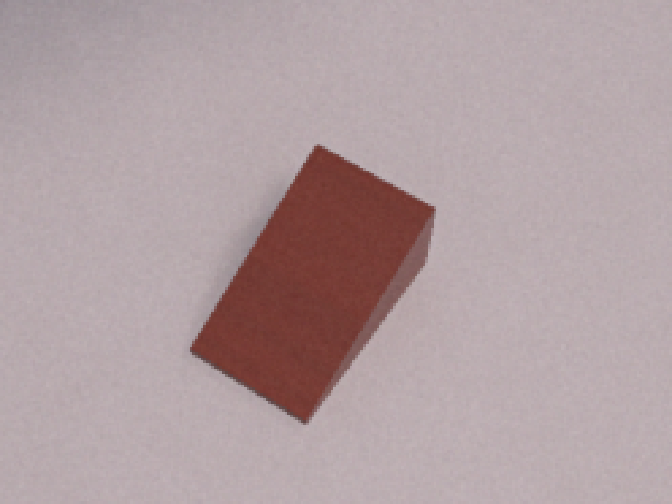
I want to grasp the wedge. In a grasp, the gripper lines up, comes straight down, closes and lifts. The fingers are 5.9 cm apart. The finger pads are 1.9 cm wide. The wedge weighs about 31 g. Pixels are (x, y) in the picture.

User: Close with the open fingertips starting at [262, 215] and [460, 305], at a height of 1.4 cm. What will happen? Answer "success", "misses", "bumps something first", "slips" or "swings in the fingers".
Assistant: success
